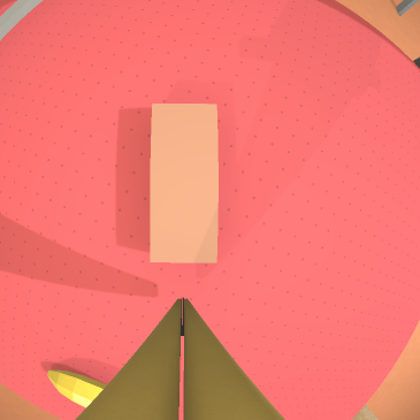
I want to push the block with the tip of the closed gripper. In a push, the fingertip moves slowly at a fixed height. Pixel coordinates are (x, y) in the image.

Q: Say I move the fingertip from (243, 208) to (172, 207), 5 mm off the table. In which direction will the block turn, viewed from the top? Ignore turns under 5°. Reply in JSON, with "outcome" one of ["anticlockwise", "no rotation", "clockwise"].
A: {"outcome": "clockwise"}
